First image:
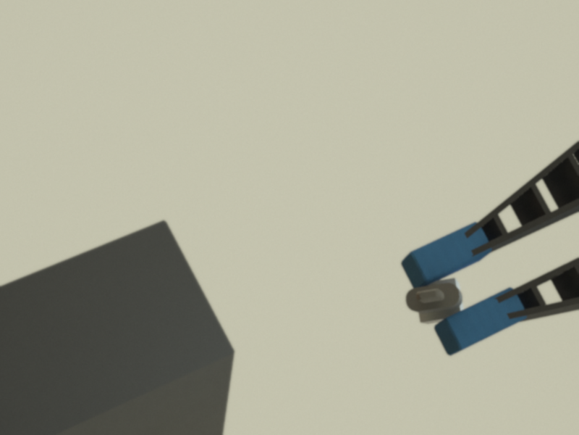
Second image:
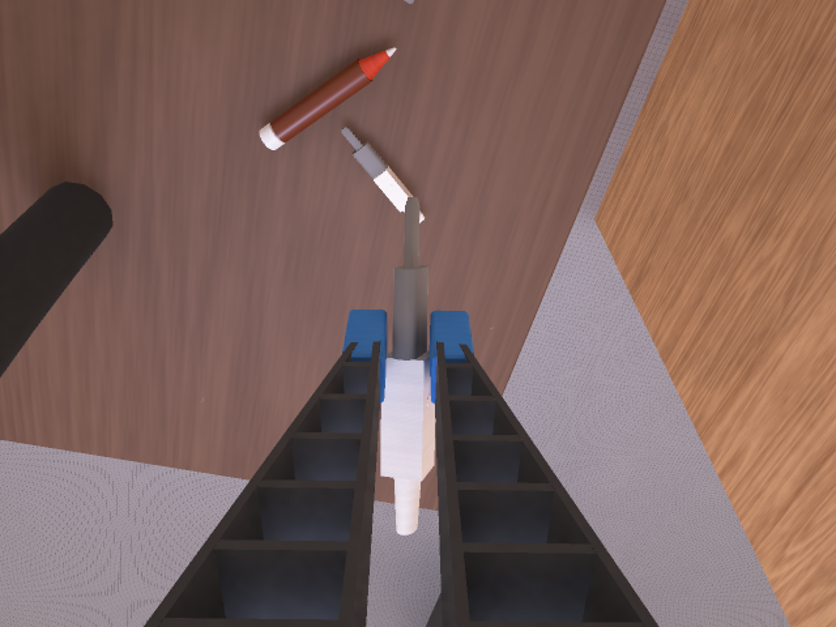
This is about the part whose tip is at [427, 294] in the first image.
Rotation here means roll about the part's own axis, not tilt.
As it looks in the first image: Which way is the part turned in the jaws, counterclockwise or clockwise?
Clockwise
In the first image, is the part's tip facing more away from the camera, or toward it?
Toward
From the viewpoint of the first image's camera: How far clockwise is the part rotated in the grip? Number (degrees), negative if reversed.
17.7
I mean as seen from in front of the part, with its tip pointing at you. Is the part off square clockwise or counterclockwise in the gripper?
Clockwise
